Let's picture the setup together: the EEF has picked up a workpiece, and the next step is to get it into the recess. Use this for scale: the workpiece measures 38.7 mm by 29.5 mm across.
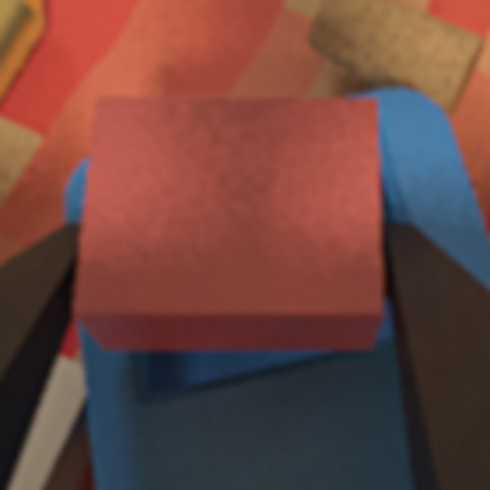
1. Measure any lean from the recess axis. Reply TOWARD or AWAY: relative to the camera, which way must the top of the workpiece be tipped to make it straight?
AWAY
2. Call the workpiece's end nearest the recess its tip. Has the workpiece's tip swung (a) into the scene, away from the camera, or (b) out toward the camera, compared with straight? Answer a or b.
a
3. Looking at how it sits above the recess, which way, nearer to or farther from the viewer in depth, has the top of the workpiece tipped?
Toward the viewer
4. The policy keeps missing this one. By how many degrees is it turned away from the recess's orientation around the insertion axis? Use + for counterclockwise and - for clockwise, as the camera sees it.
-13.2°
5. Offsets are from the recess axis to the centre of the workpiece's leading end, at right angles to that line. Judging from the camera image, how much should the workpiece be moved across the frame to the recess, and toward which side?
3.9 mm toward the right
